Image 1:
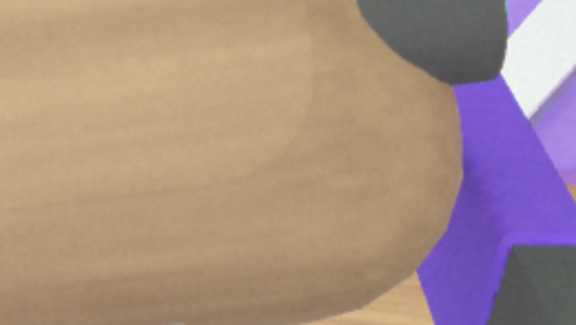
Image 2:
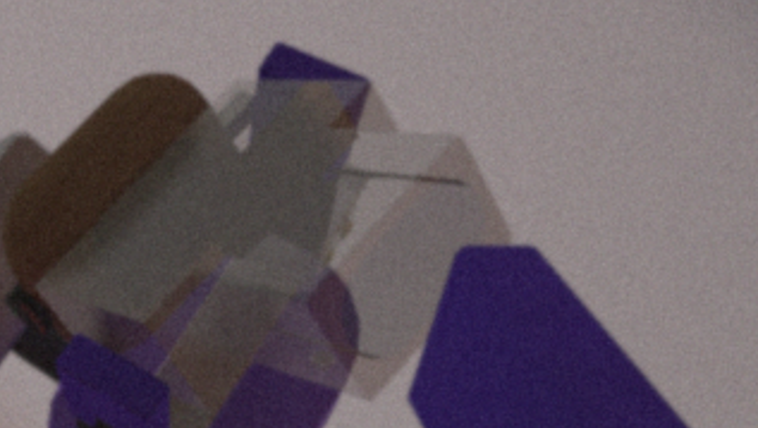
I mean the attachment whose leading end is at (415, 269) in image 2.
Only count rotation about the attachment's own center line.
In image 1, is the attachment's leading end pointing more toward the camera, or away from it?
Away

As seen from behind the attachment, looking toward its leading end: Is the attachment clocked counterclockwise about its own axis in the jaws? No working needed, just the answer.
Yes
